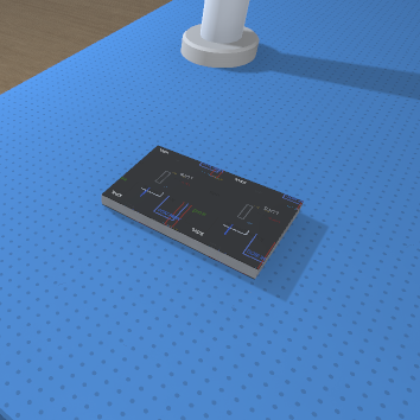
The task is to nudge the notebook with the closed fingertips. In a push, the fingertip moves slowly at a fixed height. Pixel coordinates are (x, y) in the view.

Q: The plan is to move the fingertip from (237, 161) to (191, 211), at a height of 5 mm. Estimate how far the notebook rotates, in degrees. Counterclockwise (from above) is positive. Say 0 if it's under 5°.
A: 0
